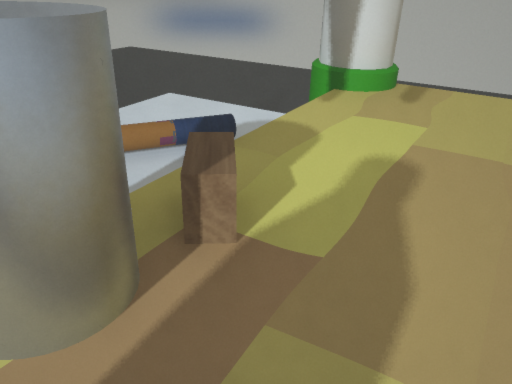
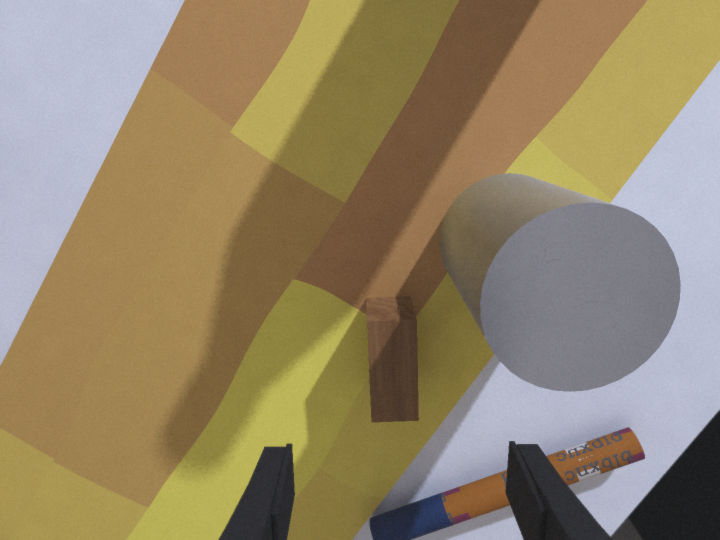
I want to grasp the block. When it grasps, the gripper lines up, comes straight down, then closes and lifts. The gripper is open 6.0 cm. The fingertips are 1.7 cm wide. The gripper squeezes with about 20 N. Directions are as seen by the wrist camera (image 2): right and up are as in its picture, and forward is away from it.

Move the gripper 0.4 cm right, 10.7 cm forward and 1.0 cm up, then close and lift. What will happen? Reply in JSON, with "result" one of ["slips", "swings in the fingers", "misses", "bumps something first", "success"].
{"result": "success"}

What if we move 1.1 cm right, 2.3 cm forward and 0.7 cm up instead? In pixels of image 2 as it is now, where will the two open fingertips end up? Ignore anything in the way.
(336, 422) and (521, 420)

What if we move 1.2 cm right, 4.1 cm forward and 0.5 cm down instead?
(341, 441) and (509, 439)

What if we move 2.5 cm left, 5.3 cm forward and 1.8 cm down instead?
(244, 464) and (402, 462)

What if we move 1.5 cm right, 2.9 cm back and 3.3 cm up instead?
(343, 373) and (607, 370)

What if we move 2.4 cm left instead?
(207, 469) and (420, 467)
